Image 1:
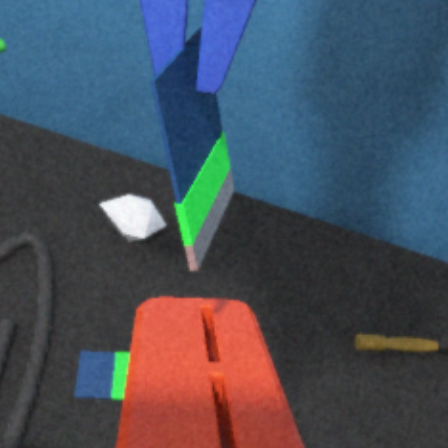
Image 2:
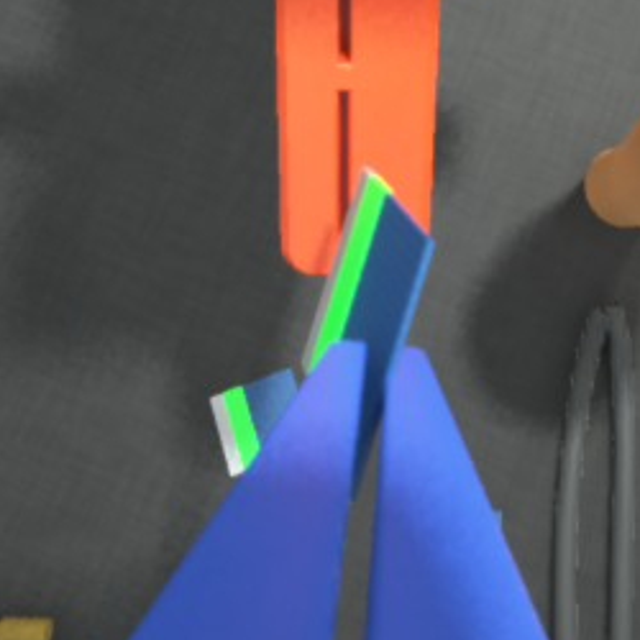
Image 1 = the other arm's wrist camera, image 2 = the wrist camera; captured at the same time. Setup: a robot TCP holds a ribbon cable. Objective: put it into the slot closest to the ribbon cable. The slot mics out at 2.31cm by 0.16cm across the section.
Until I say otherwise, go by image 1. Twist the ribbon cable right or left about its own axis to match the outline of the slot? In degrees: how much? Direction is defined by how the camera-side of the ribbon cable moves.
right, 19°
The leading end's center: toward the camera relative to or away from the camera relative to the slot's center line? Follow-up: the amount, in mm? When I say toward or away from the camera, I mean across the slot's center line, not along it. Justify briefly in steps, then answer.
Image 1: leading end at (214, 226), slot at (210, 330)
Image 2: leading end at (336, 264), slot at (343, 174)
Let g be the gap along the axis, d the offset away from image 1's camera, and s the offset to the right in image 1
s ≈ -0.2 mm
In image 1 it looks 15.0 mm out along the axis: 0.94 g + 0.35 d = 15.0
In image 2 it looks 10.0 mm out along the axis: 0.53 g + 0.85 d = 10.0
Solving: g = 15.1 mm, d = 2.4 mm
So: away, 2.4 mm
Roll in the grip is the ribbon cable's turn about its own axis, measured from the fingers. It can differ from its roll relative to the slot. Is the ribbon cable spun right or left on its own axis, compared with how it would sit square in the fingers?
left
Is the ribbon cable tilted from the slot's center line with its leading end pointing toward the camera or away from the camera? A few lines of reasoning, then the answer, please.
If it were straight, the ribbon cable would be seen about 79° from end-on
It's seen about 61° from end-on
Its rear end leans 79 - 61 = 18° toward the camera, so its leading end points away from the camera
So: away
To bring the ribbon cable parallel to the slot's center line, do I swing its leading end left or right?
left
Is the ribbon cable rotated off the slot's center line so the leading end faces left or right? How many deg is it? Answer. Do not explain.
right, 12°
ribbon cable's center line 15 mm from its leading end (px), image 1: (195, 130)
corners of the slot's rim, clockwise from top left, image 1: (201, 305), (210, 305), (221, 361), (209, 361)
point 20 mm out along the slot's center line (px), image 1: (217, 196)
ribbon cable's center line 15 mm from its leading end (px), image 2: (364, 319)
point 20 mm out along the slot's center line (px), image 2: (332, 274)
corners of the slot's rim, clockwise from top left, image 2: (337, 92), (349, 92), (348, 250), (336, 250)
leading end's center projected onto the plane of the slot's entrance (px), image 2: (343, 190)
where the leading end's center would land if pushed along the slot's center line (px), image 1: (208, 324)
